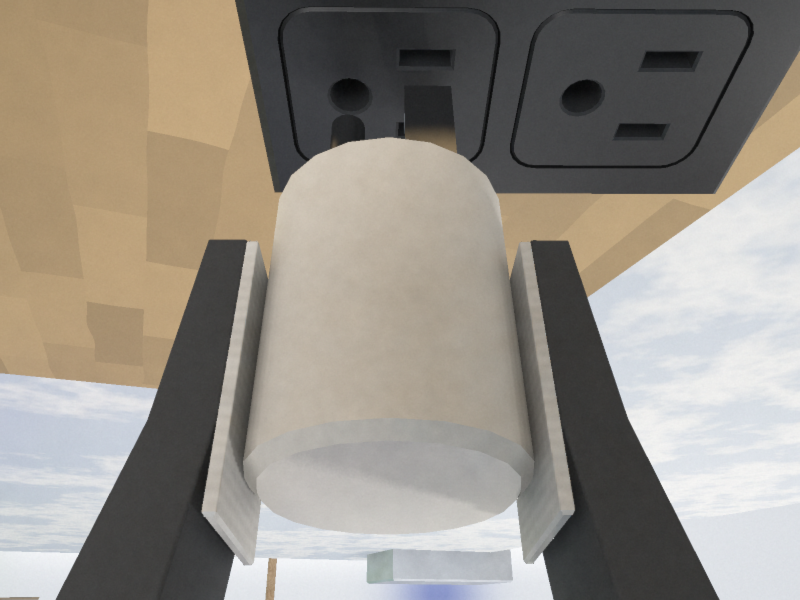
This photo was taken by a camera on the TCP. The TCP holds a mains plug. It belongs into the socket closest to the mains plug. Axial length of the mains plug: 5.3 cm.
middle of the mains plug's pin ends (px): (389, 125)
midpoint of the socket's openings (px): (389, 97)
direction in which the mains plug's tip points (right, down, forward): [-0.01, -0.82, 0.57]
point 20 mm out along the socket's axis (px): (389, 193)
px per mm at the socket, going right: 6.7
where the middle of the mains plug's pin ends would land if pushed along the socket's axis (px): (389, 97)
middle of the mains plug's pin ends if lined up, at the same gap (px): (389, 125)
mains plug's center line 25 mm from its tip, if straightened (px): (389, 262)
